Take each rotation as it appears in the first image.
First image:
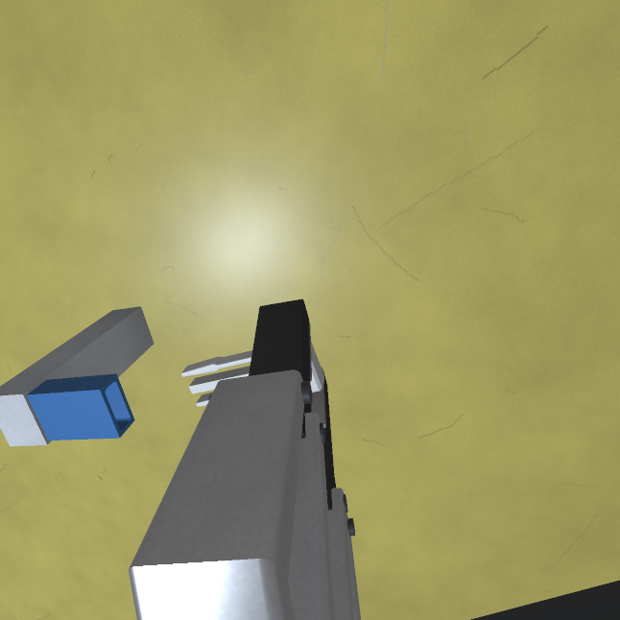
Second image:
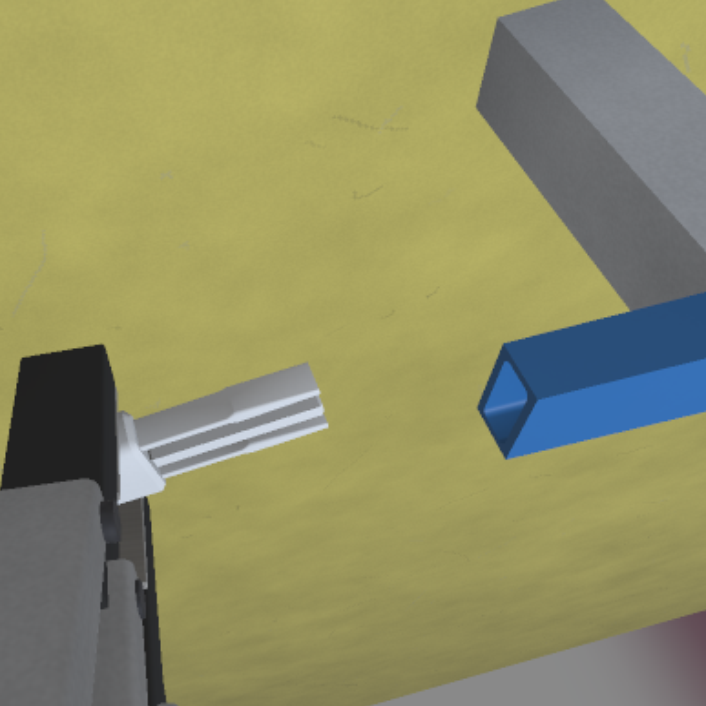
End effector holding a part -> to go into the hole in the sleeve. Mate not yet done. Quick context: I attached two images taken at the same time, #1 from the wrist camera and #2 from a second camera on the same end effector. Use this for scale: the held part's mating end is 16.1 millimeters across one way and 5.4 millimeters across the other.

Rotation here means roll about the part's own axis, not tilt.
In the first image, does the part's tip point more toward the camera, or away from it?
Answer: Away
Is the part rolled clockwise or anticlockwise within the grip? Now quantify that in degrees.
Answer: Clockwise, 18°
